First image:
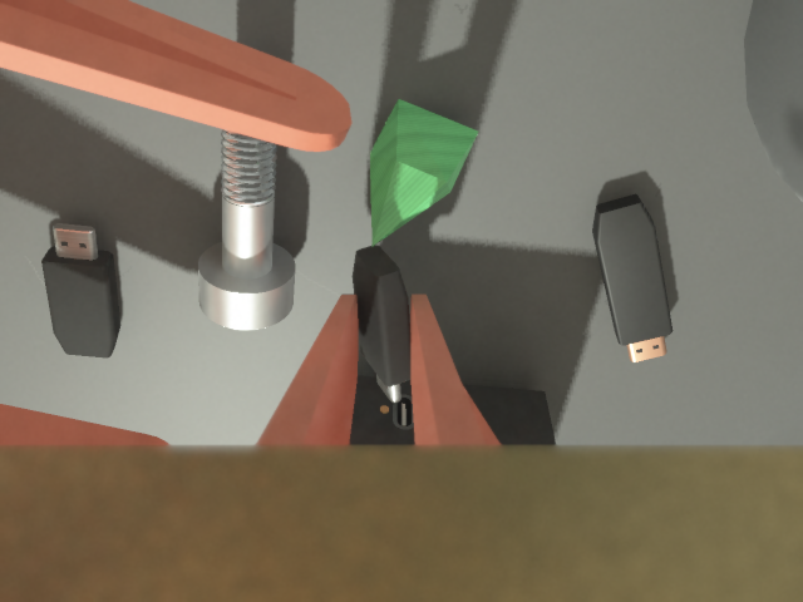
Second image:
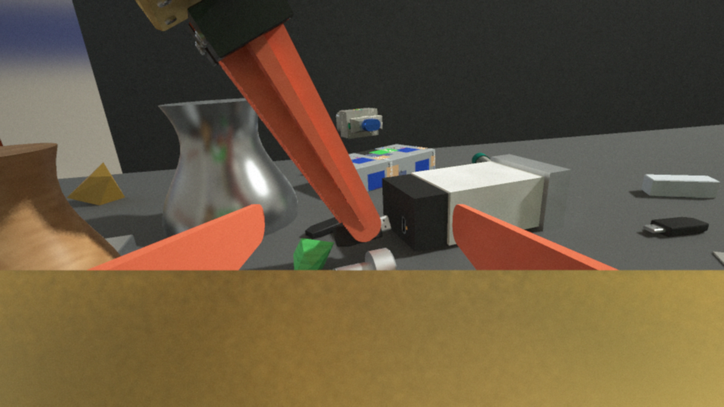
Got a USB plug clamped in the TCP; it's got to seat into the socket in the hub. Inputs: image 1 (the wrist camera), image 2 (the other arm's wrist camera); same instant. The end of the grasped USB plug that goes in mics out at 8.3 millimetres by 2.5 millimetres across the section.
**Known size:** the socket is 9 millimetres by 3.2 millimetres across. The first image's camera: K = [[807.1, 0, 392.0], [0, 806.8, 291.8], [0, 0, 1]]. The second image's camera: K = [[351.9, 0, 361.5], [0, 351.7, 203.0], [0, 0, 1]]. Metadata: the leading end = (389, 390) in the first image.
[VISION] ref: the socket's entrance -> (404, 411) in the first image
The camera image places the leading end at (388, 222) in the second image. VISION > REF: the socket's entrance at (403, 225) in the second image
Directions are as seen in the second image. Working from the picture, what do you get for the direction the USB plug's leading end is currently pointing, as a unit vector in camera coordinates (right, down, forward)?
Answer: [0.88, -0.21, 0.43]

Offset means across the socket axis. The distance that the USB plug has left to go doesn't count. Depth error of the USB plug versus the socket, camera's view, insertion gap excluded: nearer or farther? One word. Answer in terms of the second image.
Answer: nearer

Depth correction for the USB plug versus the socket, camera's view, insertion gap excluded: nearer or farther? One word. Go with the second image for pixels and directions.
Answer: farther

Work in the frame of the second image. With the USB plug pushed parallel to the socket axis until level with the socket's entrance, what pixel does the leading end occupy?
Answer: (406, 219)

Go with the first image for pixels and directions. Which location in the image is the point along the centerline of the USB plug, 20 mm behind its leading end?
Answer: (382, 313)

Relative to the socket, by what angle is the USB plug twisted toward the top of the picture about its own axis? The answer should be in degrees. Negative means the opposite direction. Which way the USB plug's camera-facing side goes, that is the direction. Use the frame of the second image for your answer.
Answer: +26.5

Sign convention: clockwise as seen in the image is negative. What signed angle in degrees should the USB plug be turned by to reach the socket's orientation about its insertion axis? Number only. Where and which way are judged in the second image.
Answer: -26.5

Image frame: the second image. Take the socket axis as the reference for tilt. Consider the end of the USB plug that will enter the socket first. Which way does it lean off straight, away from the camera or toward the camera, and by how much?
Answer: Away from the camera, 8.9°

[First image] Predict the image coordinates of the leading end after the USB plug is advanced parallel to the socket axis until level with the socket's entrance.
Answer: (383, 428)

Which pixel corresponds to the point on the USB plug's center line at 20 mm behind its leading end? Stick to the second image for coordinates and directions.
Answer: (356, 231)

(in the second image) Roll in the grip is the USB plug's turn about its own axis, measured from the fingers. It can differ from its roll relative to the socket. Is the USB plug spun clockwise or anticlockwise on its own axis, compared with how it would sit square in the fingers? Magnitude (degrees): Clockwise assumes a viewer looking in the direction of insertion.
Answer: anticlockwise, 26.1°

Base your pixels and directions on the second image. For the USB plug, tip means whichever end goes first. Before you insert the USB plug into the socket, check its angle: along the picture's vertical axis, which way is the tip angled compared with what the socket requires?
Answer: Up

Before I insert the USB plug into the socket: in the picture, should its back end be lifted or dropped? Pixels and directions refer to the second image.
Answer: Lifted

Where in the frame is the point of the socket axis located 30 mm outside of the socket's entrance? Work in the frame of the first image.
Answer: (421, 304)

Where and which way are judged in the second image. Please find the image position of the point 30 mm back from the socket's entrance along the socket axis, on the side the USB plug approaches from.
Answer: (354, 234)

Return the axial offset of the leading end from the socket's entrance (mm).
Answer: 11 mm
